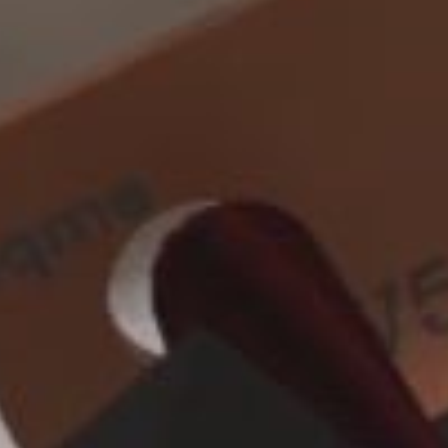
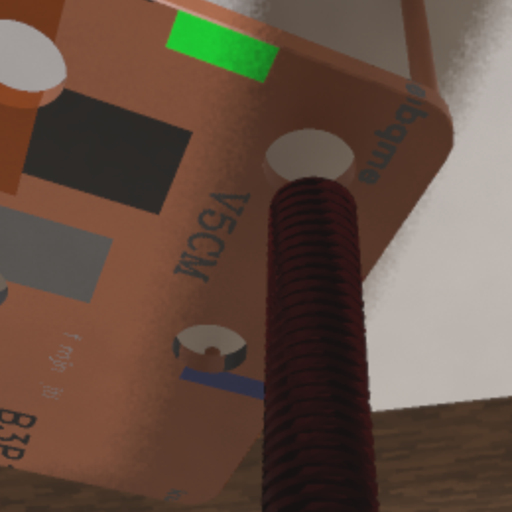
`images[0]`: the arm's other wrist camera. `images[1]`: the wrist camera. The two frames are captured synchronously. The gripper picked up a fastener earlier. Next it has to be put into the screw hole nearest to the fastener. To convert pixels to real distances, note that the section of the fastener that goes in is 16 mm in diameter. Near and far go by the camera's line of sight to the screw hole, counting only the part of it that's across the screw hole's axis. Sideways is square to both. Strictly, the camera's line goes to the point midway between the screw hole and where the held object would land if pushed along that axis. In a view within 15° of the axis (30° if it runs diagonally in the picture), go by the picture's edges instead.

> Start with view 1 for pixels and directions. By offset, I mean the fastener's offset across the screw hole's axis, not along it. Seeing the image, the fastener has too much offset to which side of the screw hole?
The right
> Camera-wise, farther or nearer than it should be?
Nearer
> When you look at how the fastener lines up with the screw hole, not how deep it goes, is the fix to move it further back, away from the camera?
Yes
